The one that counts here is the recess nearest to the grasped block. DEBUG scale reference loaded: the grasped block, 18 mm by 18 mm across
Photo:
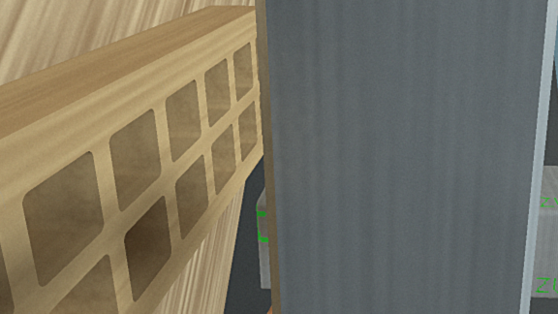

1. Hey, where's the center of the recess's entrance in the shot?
[67, 214]
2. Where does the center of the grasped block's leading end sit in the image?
[271, 219]
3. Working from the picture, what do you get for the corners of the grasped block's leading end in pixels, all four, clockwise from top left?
[281, 157], [284, 232], [261, 290], [256, 203]
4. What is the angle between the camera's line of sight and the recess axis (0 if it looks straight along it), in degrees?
55.3
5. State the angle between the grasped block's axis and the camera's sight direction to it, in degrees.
76.2
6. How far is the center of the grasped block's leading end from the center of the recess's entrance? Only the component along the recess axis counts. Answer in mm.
41.7 mm
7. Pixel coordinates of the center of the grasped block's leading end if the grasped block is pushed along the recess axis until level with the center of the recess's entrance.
[68, 212]
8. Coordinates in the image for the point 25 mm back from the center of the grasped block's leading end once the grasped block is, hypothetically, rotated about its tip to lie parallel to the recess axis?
[398, 224]
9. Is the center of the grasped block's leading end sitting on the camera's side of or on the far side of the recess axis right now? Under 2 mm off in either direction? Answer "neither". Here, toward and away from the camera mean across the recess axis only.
neither
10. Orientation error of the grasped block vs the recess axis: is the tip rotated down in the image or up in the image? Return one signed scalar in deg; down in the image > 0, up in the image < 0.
+0.4
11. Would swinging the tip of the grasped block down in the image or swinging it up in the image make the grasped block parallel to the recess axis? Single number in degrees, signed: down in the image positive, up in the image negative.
-0.4
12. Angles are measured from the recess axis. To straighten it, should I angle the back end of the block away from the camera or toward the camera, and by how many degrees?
Toward the camera, 2.0 degrees
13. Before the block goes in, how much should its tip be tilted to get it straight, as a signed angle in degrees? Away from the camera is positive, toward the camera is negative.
+2.0°
